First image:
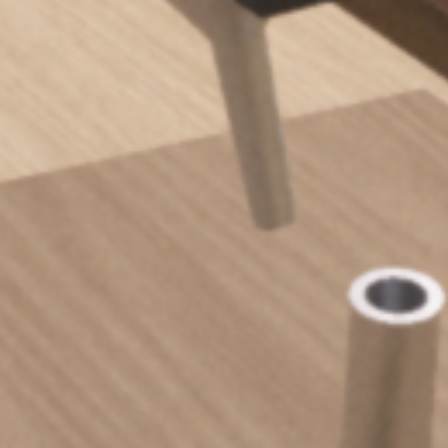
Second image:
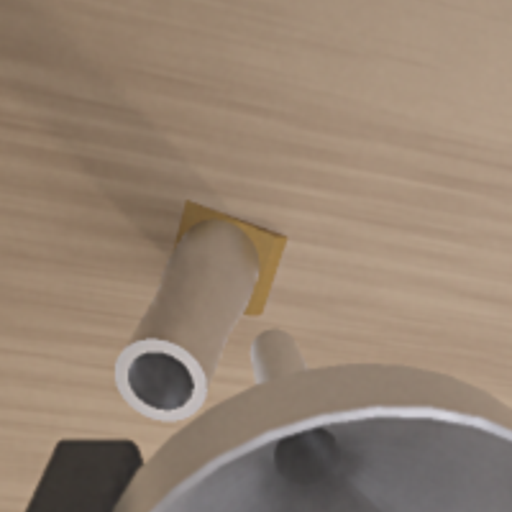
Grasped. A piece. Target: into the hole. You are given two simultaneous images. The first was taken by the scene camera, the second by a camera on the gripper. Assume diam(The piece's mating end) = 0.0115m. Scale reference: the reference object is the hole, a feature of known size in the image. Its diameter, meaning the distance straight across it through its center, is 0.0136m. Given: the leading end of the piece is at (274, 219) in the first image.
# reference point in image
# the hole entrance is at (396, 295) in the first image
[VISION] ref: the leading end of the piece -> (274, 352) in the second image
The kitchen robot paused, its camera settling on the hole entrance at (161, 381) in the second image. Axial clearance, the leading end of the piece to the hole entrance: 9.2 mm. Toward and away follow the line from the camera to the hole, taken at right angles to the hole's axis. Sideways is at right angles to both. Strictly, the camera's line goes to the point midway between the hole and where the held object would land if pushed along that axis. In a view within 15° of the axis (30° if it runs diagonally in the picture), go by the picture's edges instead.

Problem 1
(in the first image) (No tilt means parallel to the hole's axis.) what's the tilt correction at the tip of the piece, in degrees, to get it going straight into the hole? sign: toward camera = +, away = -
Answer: -7°
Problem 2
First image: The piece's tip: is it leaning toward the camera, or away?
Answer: toward
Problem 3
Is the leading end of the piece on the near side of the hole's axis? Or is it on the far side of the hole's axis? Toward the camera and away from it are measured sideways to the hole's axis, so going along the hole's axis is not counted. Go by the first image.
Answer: Far side
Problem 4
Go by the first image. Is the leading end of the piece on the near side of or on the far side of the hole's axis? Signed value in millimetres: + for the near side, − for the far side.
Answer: -11.4
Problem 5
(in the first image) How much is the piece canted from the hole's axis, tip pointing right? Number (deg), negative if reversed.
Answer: 13
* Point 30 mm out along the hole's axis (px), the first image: (404, 170)
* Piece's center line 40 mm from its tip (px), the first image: (238, 40)
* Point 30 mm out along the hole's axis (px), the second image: (122, 462)
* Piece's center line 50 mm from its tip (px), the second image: (316, 484)
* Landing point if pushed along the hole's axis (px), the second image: (280, 332)
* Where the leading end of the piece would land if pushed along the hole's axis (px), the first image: (273, 257)
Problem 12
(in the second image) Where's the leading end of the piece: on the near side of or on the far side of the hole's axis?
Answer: Near side
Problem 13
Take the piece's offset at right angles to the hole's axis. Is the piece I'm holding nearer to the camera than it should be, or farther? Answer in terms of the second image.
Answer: It's nearer than it should be.
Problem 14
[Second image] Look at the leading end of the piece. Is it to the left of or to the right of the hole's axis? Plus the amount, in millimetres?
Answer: Right, 18.3 mm
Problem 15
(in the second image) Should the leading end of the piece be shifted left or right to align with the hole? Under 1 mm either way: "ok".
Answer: Left
